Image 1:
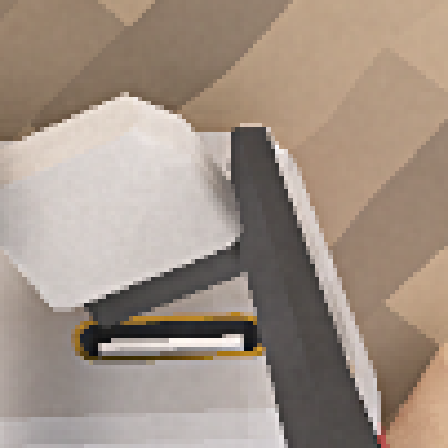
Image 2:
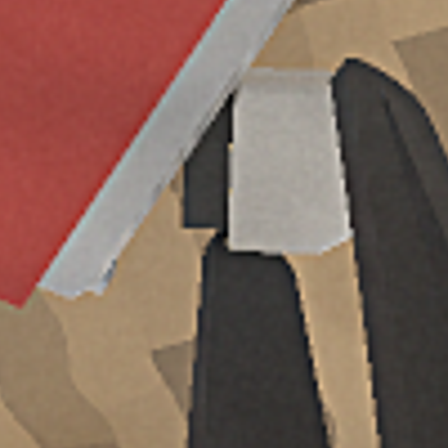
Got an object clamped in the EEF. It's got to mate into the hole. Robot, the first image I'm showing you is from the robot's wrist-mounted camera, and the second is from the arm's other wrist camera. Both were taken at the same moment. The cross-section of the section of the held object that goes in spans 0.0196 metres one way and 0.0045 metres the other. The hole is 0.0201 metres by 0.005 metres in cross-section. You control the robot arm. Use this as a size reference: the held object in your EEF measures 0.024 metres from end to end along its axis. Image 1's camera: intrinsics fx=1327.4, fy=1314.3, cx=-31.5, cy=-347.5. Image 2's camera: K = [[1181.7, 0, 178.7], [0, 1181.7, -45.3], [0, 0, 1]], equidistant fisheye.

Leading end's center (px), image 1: (172, 286)
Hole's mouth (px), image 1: (170, 337)
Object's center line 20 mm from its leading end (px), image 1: (80, 167)
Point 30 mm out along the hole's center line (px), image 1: (165, 99)
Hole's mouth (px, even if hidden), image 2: (155, 149)
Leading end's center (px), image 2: (184, 158)
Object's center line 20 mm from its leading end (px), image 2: (338, 163)
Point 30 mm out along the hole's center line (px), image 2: (347, 237)
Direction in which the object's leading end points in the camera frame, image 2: [-1.00, -0.04, 0.03]
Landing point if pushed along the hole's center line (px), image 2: (152, 143)
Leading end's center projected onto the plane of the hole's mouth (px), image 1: (172, 322)
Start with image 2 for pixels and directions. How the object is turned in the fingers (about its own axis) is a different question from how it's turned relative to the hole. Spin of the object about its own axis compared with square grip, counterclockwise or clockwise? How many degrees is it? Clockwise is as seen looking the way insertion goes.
Clockwise, 4°
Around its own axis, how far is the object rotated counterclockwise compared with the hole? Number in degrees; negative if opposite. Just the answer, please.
-6
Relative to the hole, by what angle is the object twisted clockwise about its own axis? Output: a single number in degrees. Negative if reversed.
+6
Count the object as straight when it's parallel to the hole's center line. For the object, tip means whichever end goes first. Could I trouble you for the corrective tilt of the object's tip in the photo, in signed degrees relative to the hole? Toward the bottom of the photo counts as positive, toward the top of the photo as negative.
-23°
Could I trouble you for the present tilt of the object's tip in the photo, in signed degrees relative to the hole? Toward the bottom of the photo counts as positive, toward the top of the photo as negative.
+23°
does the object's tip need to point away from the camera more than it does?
no
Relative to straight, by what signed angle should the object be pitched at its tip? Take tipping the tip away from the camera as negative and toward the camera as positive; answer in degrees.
+20°
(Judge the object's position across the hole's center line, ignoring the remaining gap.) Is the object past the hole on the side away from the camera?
Yes
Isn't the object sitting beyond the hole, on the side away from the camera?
Yes
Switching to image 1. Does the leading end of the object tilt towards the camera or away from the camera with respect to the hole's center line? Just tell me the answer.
Away
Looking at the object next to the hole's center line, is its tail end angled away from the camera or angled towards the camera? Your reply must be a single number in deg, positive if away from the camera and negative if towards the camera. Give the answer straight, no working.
-11
